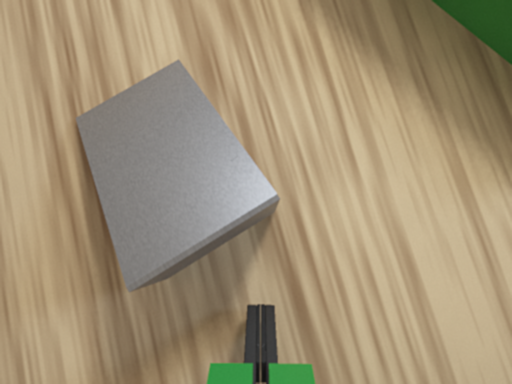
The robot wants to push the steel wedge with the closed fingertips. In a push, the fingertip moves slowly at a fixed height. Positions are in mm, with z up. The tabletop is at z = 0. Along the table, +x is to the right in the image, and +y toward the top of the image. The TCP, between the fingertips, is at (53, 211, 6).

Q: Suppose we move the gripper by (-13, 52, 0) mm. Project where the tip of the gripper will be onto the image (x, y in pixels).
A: (233, 195)

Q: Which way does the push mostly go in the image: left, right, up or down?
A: up

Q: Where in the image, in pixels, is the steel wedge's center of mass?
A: (180, 181)

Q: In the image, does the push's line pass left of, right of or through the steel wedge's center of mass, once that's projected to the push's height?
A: Right of it

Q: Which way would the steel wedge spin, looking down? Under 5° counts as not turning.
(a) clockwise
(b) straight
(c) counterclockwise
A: c
